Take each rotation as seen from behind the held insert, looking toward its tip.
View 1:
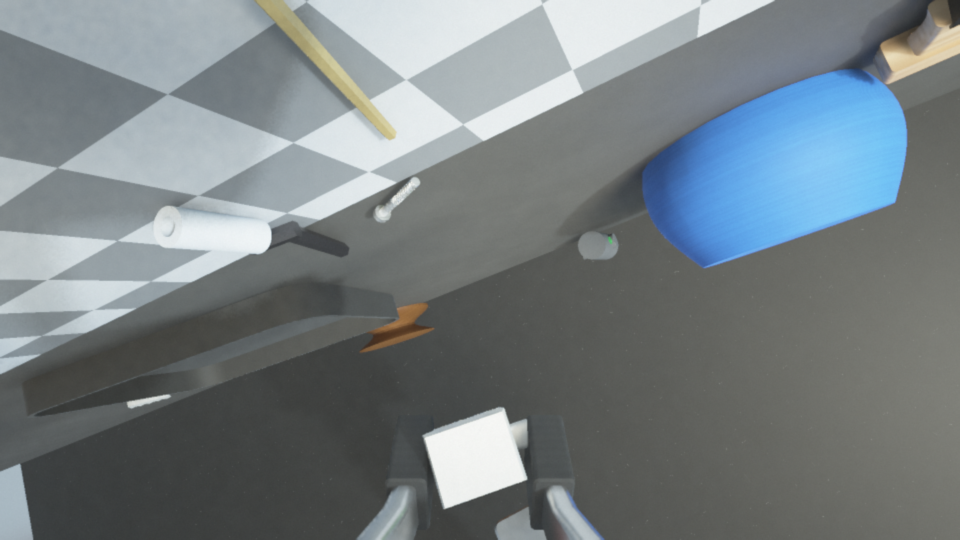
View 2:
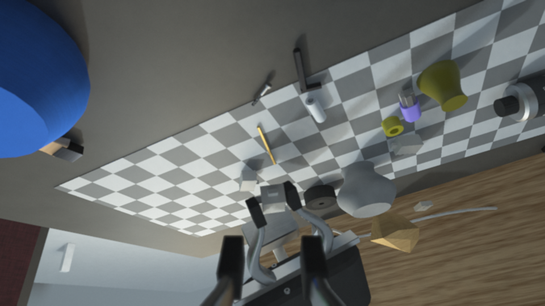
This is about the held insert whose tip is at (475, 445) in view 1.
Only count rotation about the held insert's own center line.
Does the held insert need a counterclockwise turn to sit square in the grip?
No
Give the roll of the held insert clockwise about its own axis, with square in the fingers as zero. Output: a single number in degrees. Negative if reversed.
-18
